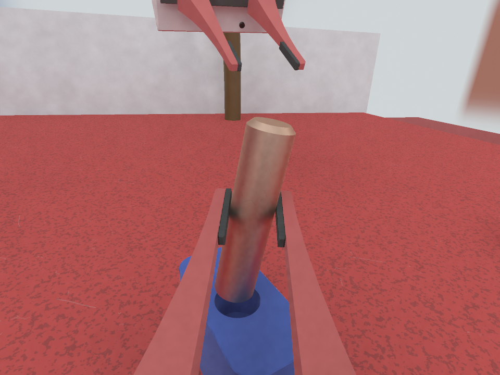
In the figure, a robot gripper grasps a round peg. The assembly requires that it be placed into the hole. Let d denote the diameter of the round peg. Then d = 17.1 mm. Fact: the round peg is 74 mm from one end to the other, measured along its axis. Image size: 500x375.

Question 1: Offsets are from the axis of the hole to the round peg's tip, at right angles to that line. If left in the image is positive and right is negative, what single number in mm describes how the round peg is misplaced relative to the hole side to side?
+2 mm

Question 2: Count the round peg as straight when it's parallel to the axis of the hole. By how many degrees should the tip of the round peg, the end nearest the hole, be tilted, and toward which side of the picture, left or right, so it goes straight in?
10° to the right

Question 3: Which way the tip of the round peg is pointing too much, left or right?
It points too much to the left.
